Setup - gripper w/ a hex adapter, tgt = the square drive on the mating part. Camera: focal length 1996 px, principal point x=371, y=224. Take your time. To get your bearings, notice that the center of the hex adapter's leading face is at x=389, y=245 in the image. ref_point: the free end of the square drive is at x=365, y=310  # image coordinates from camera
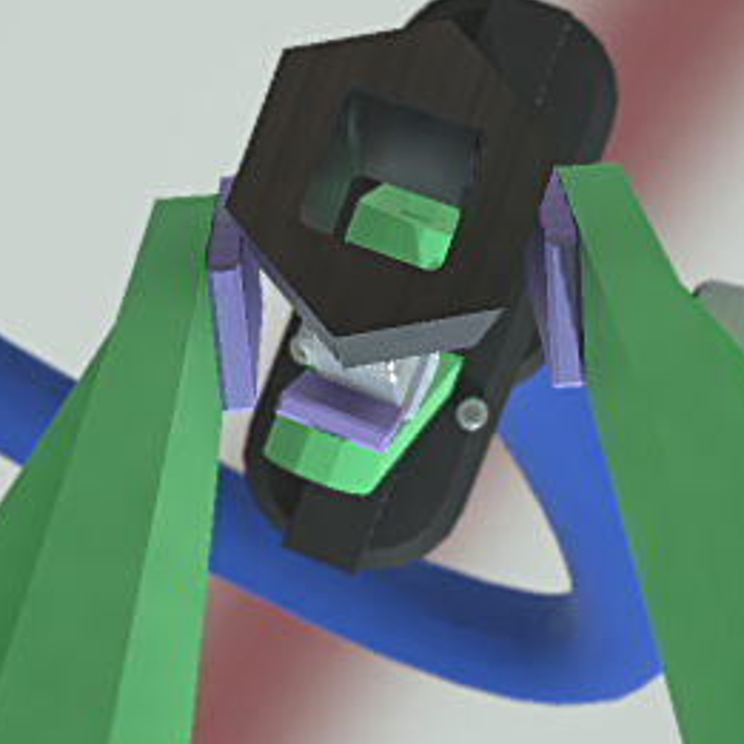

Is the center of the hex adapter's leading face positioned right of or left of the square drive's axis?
right
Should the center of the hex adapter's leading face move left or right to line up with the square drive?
left
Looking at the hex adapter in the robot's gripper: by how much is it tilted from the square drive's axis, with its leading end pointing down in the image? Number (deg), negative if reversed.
-1
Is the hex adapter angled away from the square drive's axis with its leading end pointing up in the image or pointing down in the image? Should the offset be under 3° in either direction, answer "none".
none
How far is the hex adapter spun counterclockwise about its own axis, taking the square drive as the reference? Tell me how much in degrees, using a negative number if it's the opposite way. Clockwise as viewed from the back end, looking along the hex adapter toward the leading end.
2
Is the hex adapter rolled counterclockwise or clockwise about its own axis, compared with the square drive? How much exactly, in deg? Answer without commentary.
counterclockwise, 2°
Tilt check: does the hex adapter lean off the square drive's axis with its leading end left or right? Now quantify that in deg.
left, 1°
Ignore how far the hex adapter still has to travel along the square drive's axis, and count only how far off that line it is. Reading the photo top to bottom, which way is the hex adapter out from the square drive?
Toward the top
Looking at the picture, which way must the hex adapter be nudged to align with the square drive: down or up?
Down
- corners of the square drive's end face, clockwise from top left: x=339, y=251, x=425, y=284, x=391, y=370, x=305, y=336
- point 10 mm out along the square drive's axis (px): x=362, y=298
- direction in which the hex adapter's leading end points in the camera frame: [0.00, 0.12, 0.99]
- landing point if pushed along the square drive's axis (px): x=389, y=246
